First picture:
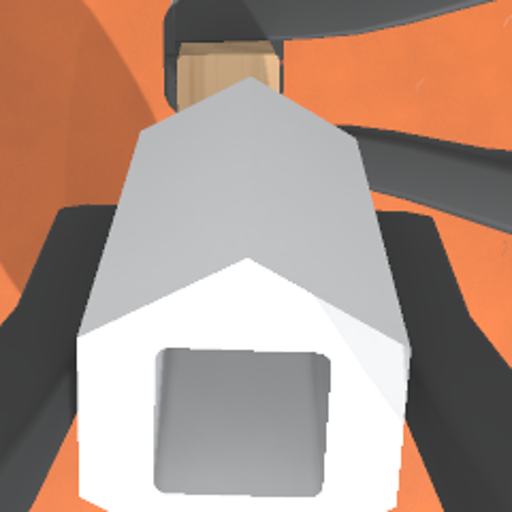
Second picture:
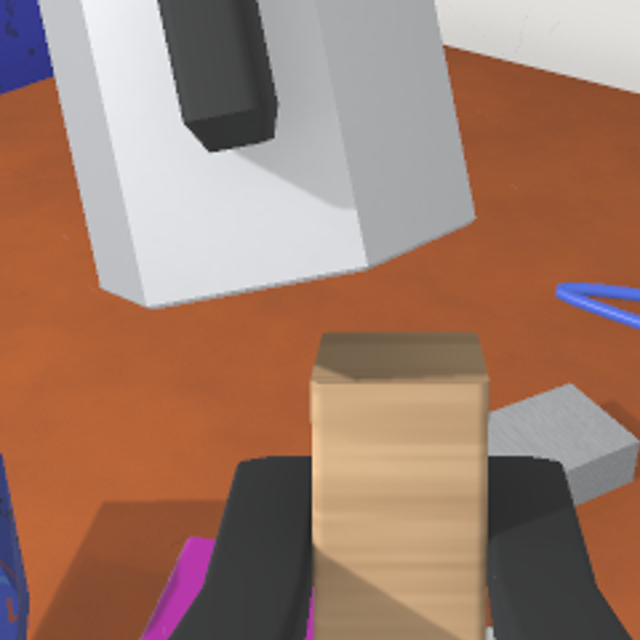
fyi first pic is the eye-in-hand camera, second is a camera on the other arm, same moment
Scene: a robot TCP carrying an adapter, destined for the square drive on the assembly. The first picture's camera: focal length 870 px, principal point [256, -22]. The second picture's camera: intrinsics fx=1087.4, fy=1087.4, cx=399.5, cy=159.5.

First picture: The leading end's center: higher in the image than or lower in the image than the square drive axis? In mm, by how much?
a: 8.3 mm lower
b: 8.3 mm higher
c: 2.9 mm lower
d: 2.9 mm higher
a

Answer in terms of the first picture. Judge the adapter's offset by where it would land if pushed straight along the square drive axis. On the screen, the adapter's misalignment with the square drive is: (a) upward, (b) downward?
(b) downward

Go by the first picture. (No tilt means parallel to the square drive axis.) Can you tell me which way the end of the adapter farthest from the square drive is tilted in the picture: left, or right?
Left

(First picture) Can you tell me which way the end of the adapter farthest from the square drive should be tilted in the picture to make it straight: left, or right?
Right

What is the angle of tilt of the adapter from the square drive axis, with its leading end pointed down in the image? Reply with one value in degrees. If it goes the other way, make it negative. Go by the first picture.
-11

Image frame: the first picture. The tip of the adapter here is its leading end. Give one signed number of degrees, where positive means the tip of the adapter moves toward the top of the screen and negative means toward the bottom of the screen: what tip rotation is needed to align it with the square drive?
-11

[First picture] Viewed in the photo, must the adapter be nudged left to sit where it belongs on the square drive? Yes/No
Yes

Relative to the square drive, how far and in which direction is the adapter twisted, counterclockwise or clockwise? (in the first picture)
It's twisted 2° clockwise.
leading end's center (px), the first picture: [246, 190]
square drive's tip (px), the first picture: [228, 105]
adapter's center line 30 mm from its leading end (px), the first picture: [242, 366]
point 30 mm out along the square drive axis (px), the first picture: [235, 173]
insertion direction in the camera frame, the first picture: [-0.05, -0.06, 1.00]
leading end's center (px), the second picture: [287, 257]
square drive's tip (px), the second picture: [400, 355]
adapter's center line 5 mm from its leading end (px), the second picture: [273, 190]
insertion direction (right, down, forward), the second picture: [0.00, 0.99, 0.13]
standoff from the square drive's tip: 8.1 mm
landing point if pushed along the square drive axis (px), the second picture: [288, 363]
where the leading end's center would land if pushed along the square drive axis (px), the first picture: [243, 170]

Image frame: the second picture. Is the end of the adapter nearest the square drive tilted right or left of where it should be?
right

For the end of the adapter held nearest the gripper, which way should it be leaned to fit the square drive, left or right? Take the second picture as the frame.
right

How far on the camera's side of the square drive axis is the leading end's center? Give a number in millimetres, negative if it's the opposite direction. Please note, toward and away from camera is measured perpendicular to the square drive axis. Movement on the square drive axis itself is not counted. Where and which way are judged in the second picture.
+1.3

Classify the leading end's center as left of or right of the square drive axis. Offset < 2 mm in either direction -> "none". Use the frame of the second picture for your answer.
left
